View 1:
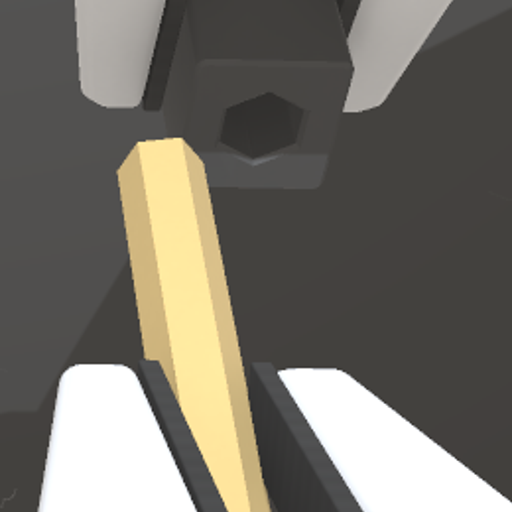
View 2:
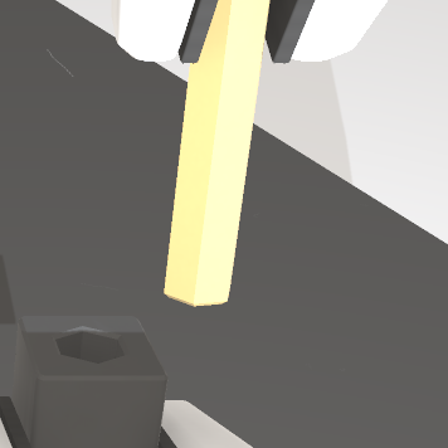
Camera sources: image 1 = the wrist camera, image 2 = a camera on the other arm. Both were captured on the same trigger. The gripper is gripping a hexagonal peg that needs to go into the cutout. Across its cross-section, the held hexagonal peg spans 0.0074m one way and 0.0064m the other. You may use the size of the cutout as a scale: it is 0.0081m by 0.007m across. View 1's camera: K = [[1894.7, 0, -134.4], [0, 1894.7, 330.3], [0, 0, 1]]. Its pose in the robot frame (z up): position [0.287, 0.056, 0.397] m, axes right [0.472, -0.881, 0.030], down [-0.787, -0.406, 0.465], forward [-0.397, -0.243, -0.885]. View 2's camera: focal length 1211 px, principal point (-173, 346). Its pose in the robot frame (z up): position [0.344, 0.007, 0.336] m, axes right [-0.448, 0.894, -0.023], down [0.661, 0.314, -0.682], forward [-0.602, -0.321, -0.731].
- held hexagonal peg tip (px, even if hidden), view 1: (159, 162)
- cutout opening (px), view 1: (262, 129)
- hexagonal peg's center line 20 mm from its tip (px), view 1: (188, 335)
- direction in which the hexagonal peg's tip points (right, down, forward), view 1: [-0.02, -0.75, 0.66]
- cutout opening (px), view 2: (90, 344)
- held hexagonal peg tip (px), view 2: (196, 294)
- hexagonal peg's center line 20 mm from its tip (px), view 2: (220, 110)
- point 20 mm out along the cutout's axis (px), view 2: (109, 171)
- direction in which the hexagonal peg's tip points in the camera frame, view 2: [0.02, 0.90, 0.44]
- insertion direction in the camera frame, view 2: [0.00, 0.89, 0.46]
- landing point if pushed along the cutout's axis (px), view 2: (187, 351)
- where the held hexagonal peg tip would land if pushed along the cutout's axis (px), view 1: (151, 111)

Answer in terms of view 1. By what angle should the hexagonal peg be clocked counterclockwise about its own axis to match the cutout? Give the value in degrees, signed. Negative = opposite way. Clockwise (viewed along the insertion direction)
21

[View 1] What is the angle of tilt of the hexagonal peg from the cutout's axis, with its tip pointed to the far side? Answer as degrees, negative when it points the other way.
-1

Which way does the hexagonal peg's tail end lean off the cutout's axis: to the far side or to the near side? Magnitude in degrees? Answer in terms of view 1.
1° to the far side

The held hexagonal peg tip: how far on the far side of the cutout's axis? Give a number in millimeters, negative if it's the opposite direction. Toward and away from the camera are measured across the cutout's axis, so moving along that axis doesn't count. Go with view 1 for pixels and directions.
-4.7

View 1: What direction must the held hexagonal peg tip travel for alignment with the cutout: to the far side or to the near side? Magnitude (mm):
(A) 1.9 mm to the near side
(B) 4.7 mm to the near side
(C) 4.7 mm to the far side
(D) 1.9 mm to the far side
C

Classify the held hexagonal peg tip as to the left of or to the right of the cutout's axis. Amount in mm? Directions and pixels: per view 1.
9.3 mm left
